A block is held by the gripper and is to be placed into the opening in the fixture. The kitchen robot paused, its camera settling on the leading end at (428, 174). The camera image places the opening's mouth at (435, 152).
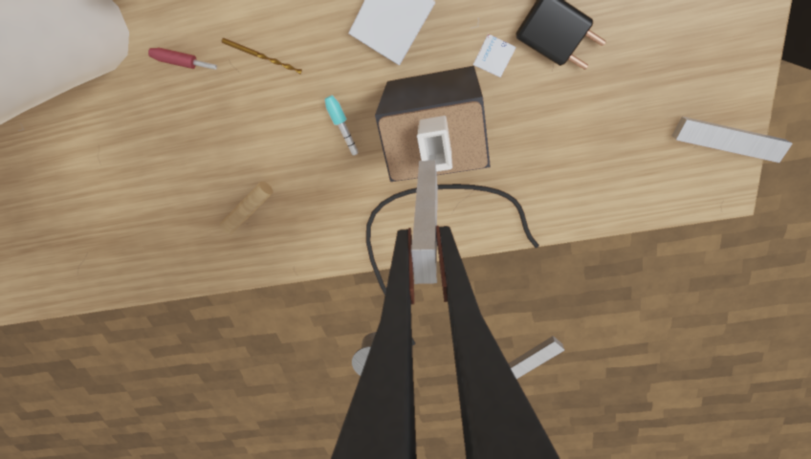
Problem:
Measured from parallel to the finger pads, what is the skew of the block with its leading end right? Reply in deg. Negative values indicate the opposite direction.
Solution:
4

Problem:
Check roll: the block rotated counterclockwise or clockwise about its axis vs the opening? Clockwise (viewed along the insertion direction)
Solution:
clockwise

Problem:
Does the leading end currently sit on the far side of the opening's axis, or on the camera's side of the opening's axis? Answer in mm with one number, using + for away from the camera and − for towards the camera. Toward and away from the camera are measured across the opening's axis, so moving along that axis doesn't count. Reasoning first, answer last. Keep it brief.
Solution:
Leading end at (428, 174), opening at (435, 152)
Gap along the axis ≈ 23.1 mm
Pushed straight in, it lands at (429, 157)
Its miss has a component of 5.7 px away from the camera
Scale that way ≈ 1.58 px/mm
Offset = 5.7 / 1.58 = 3.6 mm
Final answer: 3.6

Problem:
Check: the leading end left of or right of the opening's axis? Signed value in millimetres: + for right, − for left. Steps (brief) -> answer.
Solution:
Leading end at (428, 174), opening at (435, 152)
Gap along the axis ≈ 23.1 mm
Pushed straight in, it lands at (429, 157)
Its miss has a component of 5.8 px left
Scale that way ≈ 1.69 px/mm
Offset = 5.8 / 1.69 = 3.4 mm
Final answer: -3.4
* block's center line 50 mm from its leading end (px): (426, 220)
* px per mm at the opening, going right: 1.7
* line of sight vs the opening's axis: 22°
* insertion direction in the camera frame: [0.06, -0.52, 0.85]
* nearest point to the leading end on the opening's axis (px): (434, 168)
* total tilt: 0°
